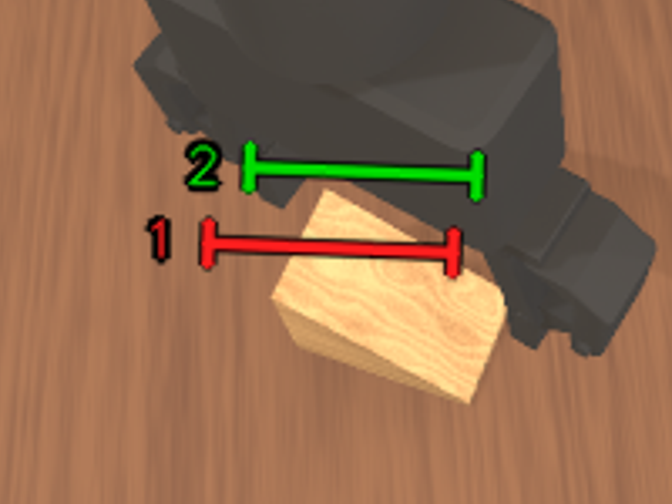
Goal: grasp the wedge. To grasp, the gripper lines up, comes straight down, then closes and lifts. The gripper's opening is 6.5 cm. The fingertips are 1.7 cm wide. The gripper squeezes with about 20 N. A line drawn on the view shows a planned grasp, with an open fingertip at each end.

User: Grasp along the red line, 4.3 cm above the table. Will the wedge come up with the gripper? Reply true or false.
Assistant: false
